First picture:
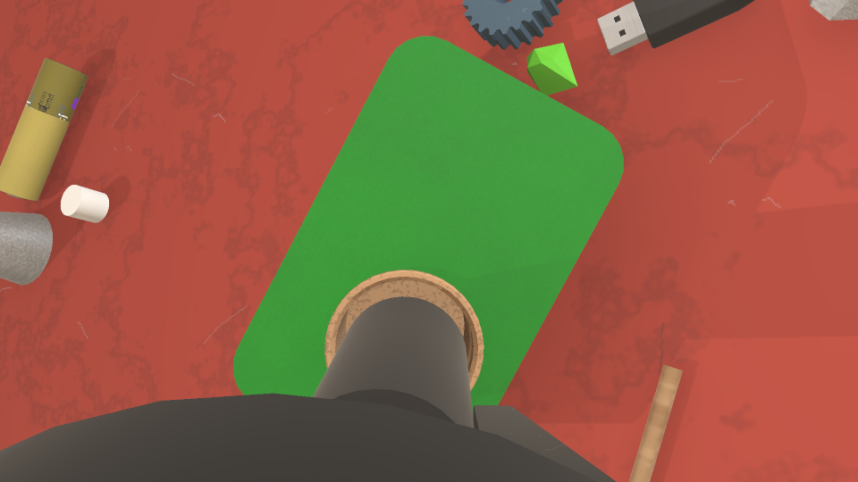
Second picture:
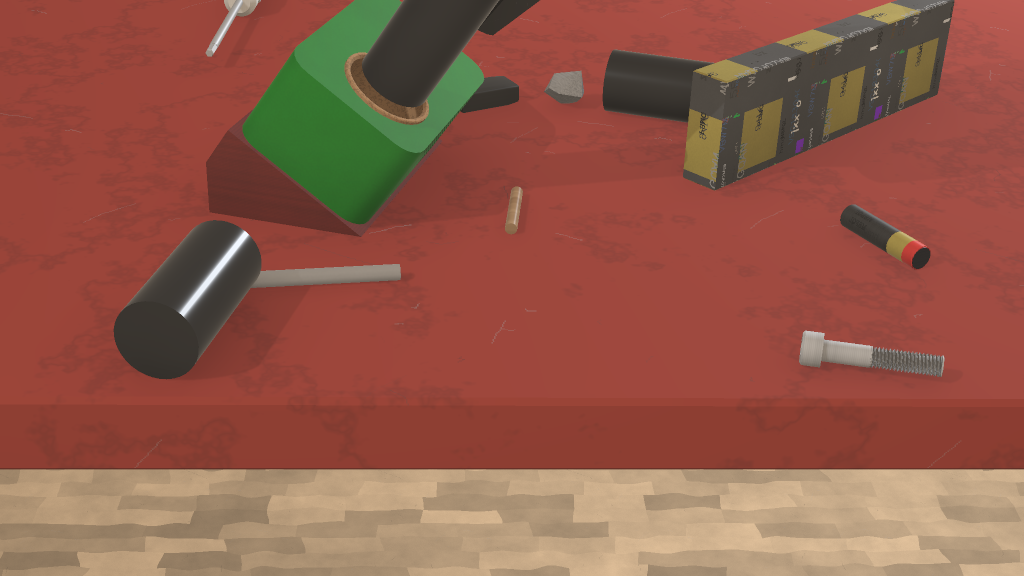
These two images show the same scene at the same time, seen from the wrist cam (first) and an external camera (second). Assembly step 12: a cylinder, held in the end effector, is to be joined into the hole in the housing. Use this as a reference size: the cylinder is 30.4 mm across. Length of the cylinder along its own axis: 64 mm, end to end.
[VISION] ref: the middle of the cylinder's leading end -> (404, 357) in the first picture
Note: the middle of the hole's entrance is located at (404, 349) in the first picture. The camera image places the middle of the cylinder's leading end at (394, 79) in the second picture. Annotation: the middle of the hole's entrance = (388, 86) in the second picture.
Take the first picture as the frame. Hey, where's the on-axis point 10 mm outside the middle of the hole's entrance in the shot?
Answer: (404, 359)

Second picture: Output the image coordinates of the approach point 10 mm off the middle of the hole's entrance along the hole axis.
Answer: (401, 69)

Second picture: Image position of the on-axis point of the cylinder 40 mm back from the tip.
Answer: (444, 9)

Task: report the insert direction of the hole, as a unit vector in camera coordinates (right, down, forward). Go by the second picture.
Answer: [-0.57, 0.64, 0.52]

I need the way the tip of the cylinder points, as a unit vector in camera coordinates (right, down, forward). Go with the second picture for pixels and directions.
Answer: [-0.53, 0.61, 0.59]

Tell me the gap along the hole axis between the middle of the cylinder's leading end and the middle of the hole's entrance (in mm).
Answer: 4.7 mm

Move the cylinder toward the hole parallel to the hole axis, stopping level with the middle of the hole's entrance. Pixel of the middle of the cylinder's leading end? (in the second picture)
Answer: (388, 87)

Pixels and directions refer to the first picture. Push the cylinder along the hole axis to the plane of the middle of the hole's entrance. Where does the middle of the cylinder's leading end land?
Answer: (404, 353)

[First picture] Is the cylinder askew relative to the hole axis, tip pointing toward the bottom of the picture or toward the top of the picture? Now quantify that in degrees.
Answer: up, 3.7°

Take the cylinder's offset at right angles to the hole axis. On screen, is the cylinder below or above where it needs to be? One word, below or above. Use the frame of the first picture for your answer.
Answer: below

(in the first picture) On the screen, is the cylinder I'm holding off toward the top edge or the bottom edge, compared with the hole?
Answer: bottom
